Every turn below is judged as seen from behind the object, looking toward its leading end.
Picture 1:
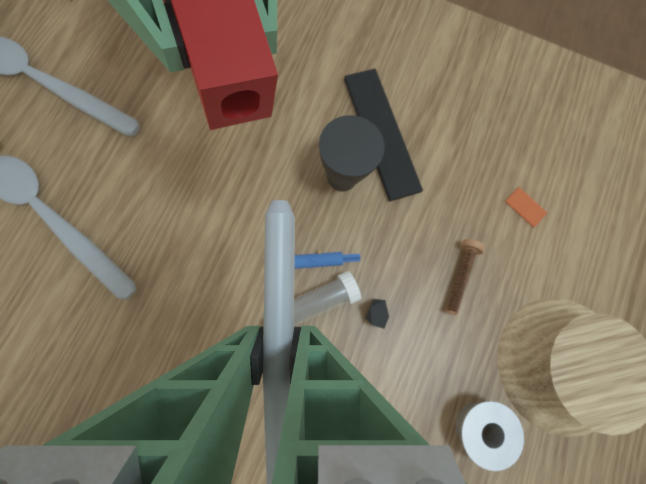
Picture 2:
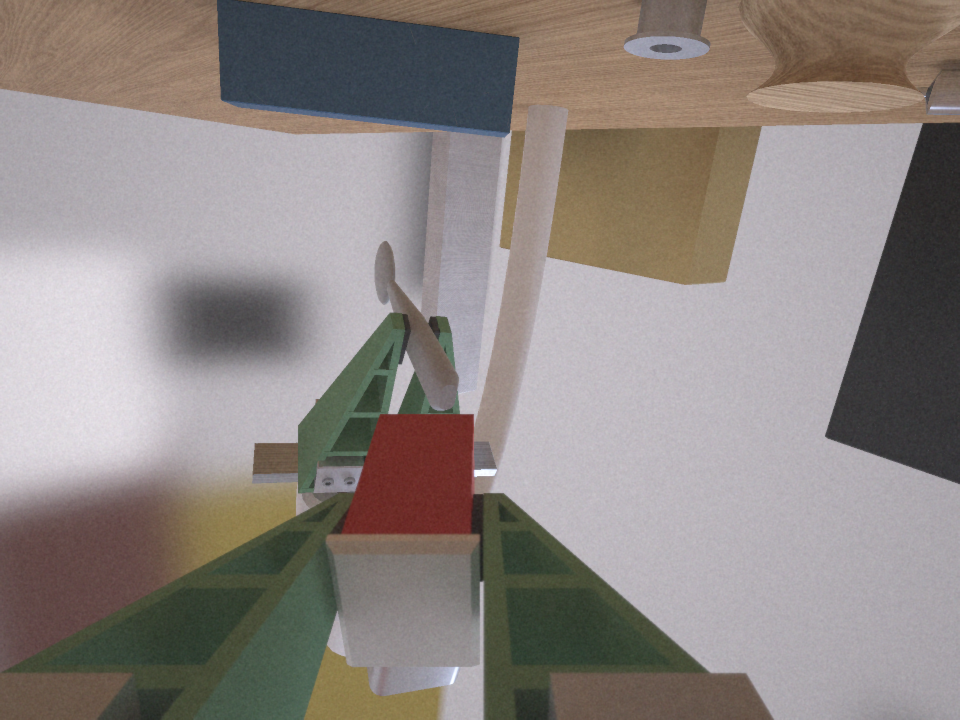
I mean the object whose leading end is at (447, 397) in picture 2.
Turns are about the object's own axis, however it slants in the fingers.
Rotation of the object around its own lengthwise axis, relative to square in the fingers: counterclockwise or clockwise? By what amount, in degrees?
0°

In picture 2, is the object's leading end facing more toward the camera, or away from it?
toward
